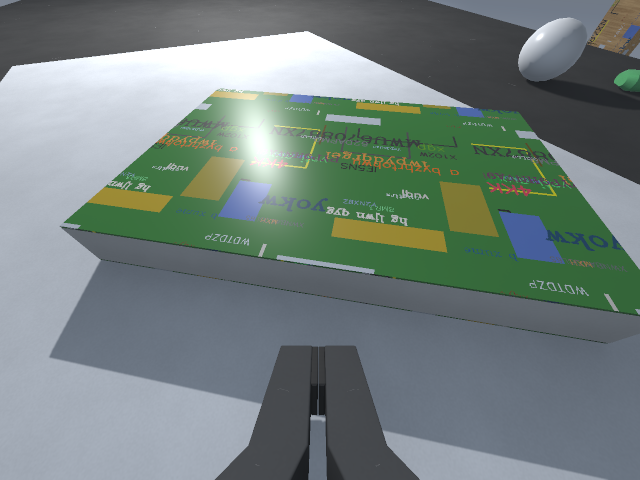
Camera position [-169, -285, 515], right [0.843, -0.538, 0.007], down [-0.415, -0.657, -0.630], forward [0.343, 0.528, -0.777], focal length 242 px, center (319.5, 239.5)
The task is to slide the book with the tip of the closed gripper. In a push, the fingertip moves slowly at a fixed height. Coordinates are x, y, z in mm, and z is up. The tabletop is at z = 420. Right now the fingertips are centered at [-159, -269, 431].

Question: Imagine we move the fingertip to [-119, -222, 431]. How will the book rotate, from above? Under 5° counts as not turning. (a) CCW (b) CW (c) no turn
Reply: c

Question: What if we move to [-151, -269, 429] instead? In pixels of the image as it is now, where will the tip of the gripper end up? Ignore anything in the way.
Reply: [337, 345]
